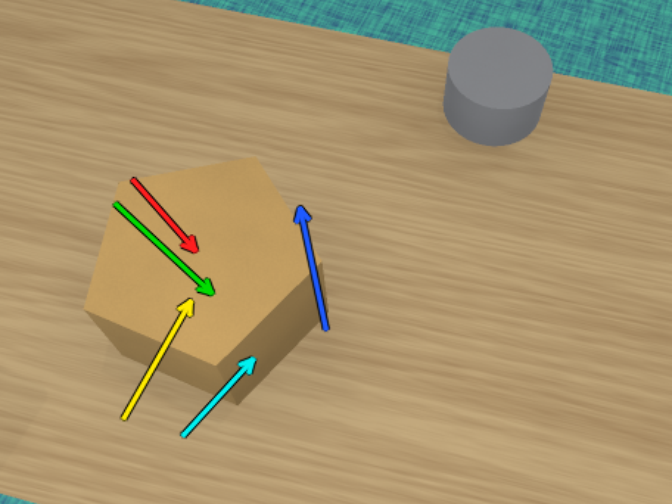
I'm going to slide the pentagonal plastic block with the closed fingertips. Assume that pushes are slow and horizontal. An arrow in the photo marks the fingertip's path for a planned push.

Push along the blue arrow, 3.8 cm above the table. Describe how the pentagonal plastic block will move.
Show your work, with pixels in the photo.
The push goes from (325, 328) to (300, 208).
In the photo, it goes mostly up.
The center of mass is at (211, 278). Projected to the push's height, it's at (202, 257).
The push's line passes right of the center of mass.
Pushing up, right of the center of mass, turns it counterclockwise.
Answer: It slides, and turns counterclockwise by about 35° (seen from above).
